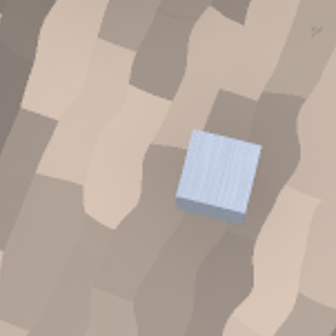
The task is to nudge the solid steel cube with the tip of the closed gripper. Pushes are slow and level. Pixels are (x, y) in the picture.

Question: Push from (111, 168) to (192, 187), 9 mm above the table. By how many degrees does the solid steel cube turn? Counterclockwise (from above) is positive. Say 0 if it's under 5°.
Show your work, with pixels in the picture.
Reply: In the picture, it goes mostly right.
The center of mass is at (218, 177).
The push's line passes below the center of mass.
Pushing right, below the center of mass, turns it counterclockwise.
Answer: 22
